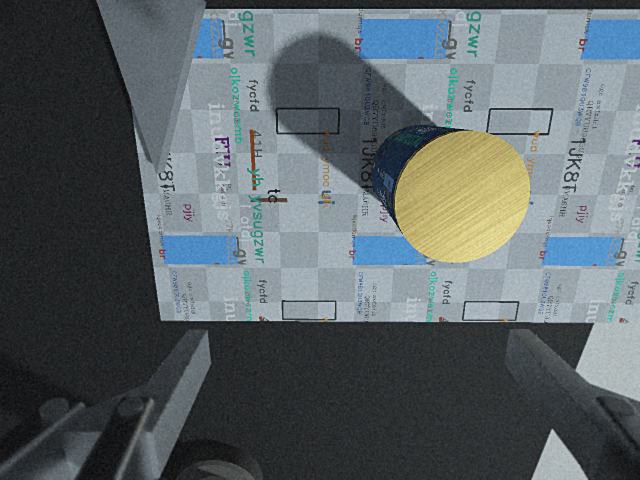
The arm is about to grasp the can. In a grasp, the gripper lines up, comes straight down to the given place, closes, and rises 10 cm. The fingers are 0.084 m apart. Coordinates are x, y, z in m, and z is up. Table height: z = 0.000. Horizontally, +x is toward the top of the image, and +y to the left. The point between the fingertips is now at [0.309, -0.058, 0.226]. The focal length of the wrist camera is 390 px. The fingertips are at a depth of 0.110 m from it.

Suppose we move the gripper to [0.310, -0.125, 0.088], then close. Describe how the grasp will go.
It's held firmly, and lifts cleanly.

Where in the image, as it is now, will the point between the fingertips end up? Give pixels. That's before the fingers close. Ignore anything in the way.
[447, 217]

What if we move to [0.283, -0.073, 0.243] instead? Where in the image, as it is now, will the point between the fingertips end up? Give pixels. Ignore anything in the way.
[418, 468]

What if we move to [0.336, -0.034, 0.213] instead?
[276, 241]
